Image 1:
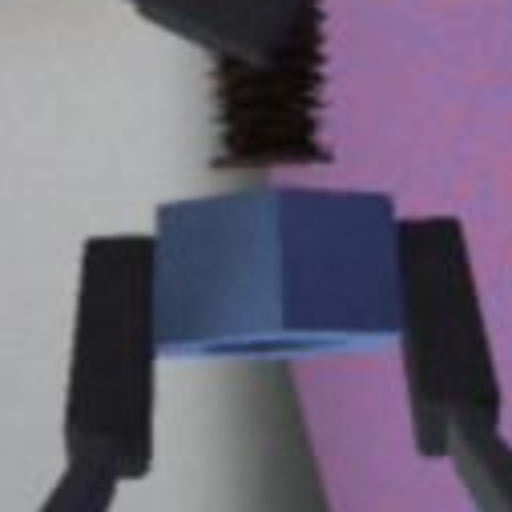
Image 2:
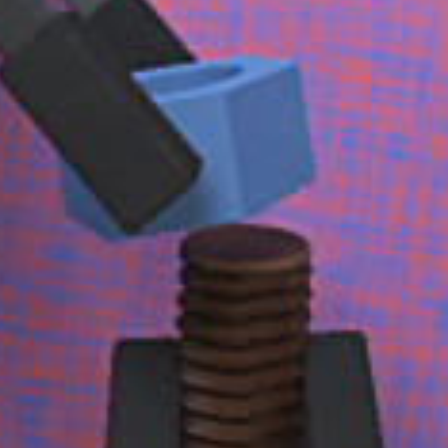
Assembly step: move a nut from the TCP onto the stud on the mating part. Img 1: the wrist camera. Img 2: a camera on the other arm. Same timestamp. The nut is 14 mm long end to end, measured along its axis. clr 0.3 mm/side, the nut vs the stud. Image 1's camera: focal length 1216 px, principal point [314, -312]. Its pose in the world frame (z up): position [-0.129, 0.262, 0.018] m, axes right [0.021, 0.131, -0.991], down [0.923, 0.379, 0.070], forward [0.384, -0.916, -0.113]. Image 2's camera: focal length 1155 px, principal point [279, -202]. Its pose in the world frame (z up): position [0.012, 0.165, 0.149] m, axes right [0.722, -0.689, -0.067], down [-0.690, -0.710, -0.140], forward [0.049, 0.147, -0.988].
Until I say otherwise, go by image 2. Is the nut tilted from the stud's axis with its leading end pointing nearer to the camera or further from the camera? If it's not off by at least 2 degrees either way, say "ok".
ok
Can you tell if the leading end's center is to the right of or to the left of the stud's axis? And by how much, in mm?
Left, 6.5 mm
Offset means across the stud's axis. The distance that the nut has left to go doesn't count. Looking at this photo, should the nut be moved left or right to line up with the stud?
It should be moved right.
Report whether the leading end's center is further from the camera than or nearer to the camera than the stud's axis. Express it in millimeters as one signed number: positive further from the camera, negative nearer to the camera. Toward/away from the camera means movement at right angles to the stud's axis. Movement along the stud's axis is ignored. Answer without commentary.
0.5
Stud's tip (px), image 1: [271, 166]
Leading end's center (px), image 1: [273, 210]
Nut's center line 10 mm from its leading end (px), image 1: [276, 308]
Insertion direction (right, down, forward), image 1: [-0.05, -0.93, 0.37]
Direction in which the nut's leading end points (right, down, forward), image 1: [-0.05, -0.84, 0.54]
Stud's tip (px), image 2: [246, 242]
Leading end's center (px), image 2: [191, 198]
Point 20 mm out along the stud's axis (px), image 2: [252, 67]
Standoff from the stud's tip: 4.6 mm
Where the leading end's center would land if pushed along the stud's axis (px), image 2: [189, 239]
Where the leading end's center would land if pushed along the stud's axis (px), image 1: [271, 166]
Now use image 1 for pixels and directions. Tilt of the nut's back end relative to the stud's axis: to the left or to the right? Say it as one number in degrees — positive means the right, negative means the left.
0
